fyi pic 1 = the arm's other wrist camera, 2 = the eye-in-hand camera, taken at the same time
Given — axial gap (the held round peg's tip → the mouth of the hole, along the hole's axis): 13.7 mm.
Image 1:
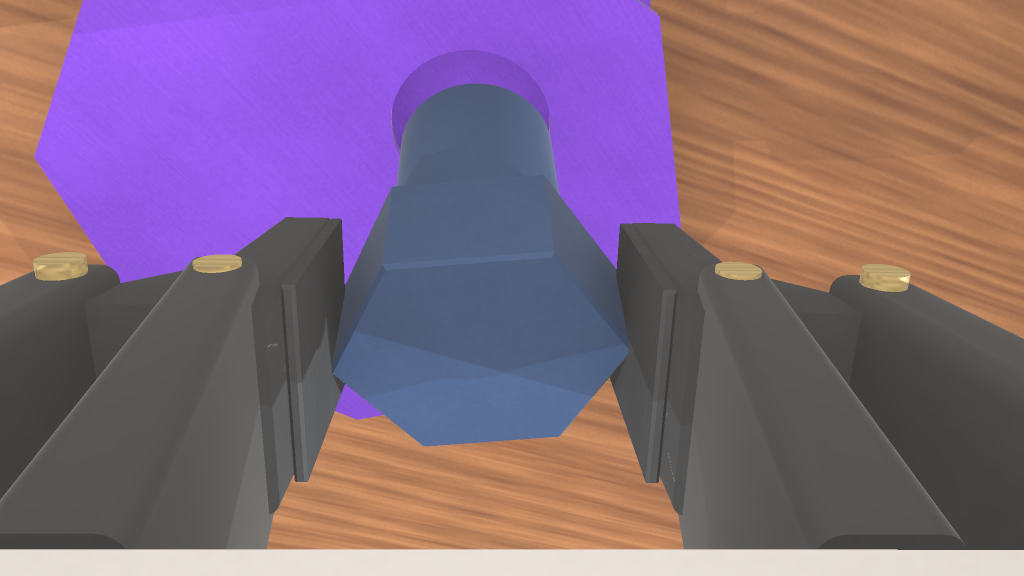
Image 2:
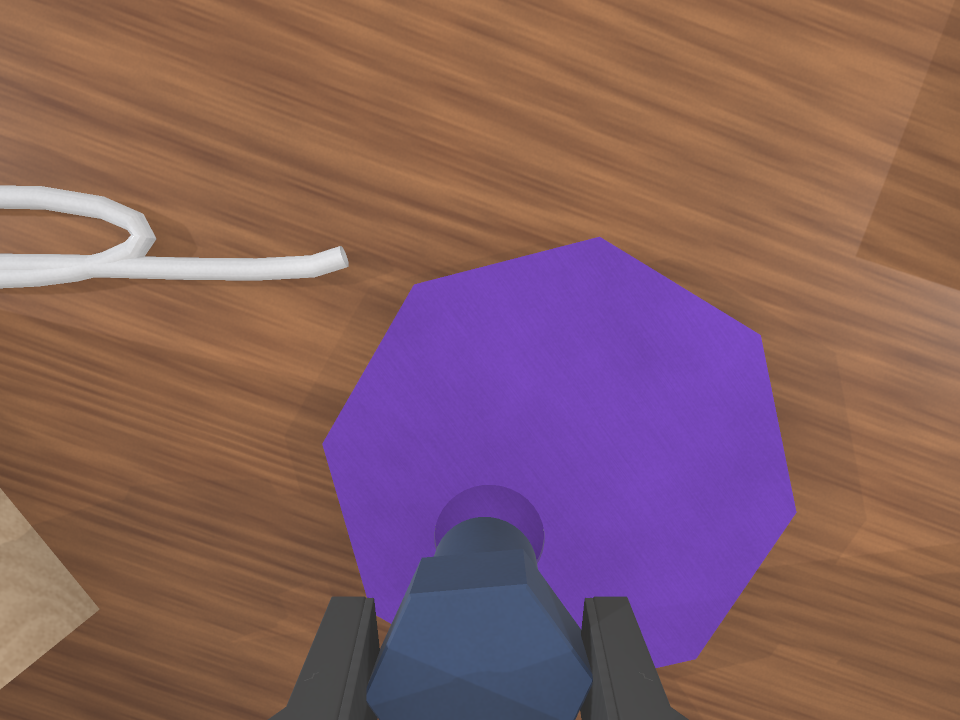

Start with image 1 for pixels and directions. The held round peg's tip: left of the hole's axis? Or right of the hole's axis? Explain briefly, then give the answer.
Leading end at (476, 152), hole at (470, 127)
Gap along the axis ≈ 13.7 mm
Pushed straight in, it lands at (476, 117)
Its miss has a component of 5.7 px right
Scale that way ≈ 5.24 px/mm
Offset = 5.7 / 5.24 = 1.1 mm
So: Right
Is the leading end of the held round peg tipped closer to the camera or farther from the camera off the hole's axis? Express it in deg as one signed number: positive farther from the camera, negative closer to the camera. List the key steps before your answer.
If it were straight, the held round peg would be seen about 28° from end-on
It's seen about 32° from end-on
Its tail end leans 32 - 28 = 4° farther from the camera, so its leading end points closer to the camera
So: -4
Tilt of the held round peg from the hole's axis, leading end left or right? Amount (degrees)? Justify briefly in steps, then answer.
Leading end at (476, 152)
50 mm back along its center line: (481, 359)
If it were straight, that would be at (476, 342)
The difference has a component of 5.2 px right
At about 7.79 px/mm, that's 5.2 / 7.79 = 0.7 mm
Its tail end leans asin(0.7 / 50) = 1° that way, so its leading end points left
So: 1° left
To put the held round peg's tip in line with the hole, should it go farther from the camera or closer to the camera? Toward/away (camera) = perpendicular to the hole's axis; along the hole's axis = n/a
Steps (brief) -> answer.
Image 1: leading end at (476, 152), hole at (470, 127)
Image 2: leading end at (484, 568), hole at (489, 538)
Let g be the gap along the axis, d the offset away from image 1's camera, and s the offset to the right in image 1
s ≈ 1.1 mm
In image 1 it looks 4.3 mm out along the axis: 0.45 g + 0.89 d - 0.01 s = 4.3
In image 2 it looks 7.3 mm out along the axis: 0.39 g - 0.92 d = 7.3
Solving: g = 13.7 mm, d = -2.1 mm
So: Farther
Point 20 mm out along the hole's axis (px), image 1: (470, 180)
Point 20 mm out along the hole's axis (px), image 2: (489, 572)
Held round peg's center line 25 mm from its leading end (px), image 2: (482, 615)
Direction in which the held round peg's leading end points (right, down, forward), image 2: [0.02, -0.05, 1.00]
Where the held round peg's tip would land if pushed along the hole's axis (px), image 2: (485, 545)
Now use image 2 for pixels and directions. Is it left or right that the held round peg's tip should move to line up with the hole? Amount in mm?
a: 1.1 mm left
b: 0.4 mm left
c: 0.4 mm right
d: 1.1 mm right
d
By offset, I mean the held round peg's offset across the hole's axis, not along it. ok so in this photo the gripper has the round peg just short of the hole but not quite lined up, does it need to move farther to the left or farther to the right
farther to the right
